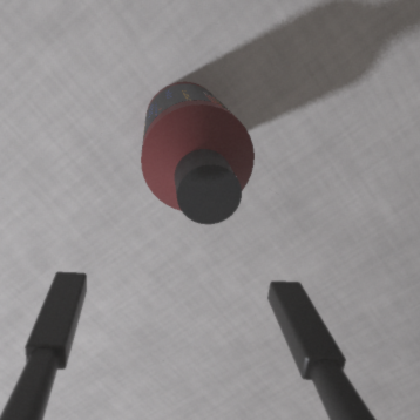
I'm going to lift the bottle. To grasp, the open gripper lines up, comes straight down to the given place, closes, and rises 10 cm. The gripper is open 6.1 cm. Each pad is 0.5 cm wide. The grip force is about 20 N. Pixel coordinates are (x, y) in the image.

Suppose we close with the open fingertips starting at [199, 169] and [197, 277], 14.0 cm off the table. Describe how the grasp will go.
A finger hits the bottle on the way in.
